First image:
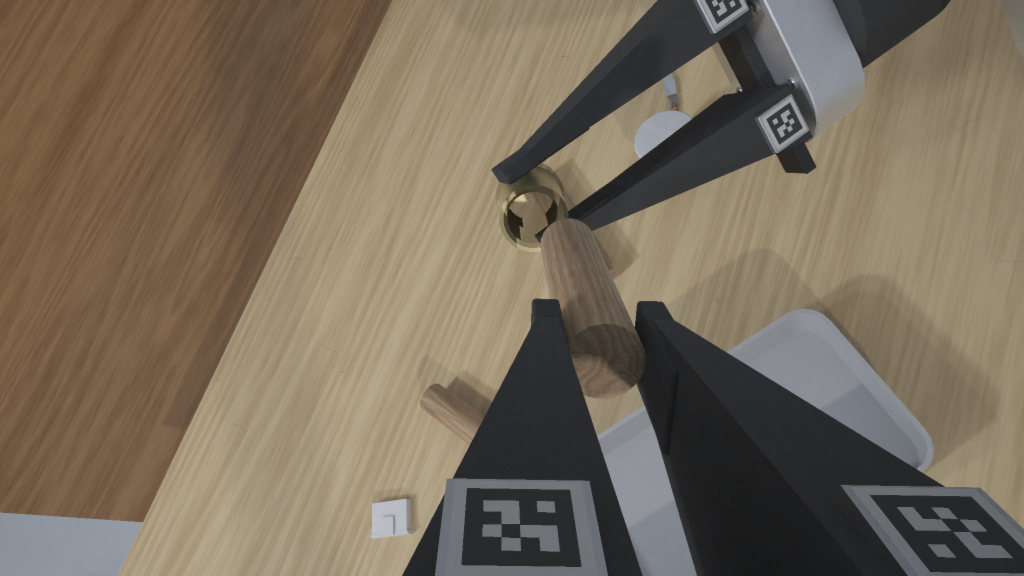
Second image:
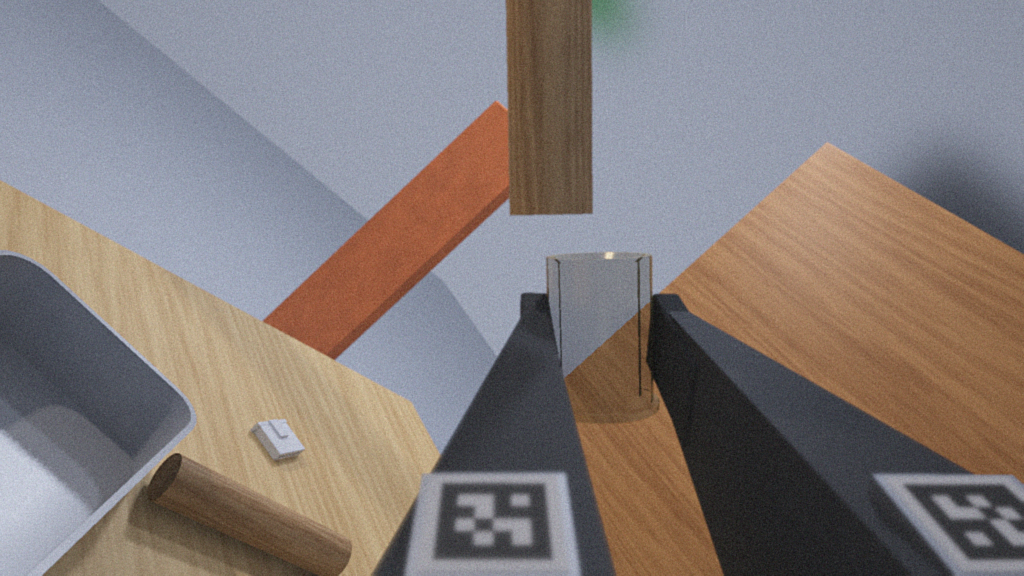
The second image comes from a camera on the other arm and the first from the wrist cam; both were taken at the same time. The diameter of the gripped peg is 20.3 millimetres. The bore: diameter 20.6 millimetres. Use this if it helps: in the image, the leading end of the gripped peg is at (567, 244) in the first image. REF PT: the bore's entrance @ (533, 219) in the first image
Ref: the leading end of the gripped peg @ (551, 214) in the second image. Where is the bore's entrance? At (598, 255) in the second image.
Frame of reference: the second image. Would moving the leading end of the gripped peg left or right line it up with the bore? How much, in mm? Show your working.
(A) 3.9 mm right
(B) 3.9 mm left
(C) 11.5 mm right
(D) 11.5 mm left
Tip at (551, 214), bore at (598, 255)
Gap along the axis ≈ 10.9 mm
Pushed straight in, it lands at (552, 259)
Its miss has a component of 46.2 px left
Scale that way ≈ 4.01 px/mm
Offset = 46.2 / 4.01 = 11.5 mm
=> C

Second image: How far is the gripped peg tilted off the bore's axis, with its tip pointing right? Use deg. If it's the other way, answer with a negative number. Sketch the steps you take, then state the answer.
Tip at (551, 214)
30 mm back along its center line: (549, 88)
If it were straight, that would be at (547, 88)
The difference has a component of 1.9 px right
At about 4.19 px/mm, that's 1.9 / 4.19 = 0.5 mm
Its tail end leans asin(0.5 / 30) = 1° that way, so its tip points left
=> -1

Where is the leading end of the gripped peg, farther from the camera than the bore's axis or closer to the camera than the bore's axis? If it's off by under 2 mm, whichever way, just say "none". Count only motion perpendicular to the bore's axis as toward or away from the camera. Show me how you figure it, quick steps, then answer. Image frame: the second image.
The second image: tip at (551, 214), bore at (598, 255)
The first image: tip at (567, 244), bore at (533, 219)
Let g be the gap along the axis, d the offset away from the second image's camera, and s the offset to the right in the second image
s ≈ -11.5 mm
In the second image it looks 10.3 mm out along the axis: 1.0 g + 0.07 d = 10.3
In the first image it looks 10.7 mm across the axis (right is positive): -0.96 d - 0.27 s = 10.7
Solving: g = 10.9 mm, d = -7.9 mm
=> closer
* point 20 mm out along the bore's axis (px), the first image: (536, 234)
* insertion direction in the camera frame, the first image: [-0.01, -0.36, 0.93]
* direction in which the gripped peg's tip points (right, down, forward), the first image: [-0.01, -0.35, 0.94]
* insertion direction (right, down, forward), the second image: [0.03, 0.99, 0.10]
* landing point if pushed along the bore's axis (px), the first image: (564, 235)
